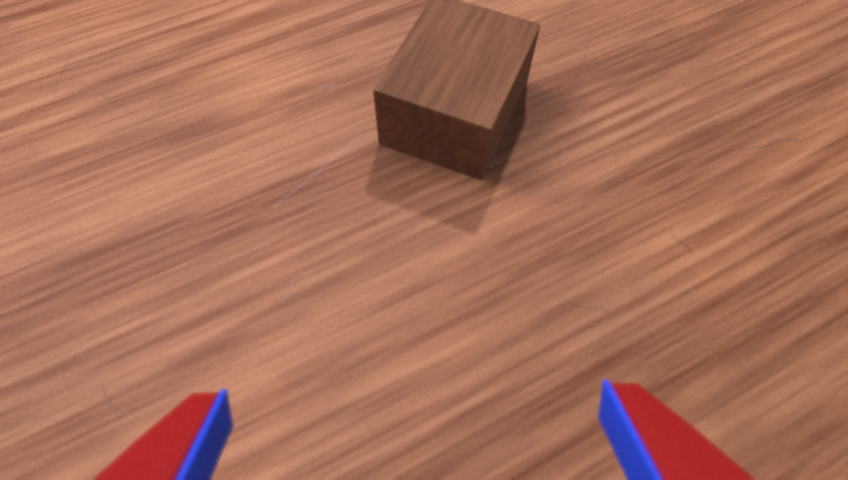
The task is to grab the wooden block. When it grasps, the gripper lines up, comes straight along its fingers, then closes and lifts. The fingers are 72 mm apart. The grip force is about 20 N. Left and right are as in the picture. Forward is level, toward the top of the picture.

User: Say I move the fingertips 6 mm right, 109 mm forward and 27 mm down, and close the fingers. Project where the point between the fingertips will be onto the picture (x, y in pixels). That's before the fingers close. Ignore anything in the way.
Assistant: (436, 83)

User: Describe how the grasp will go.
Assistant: It's held firmly, and lifts cleanly.
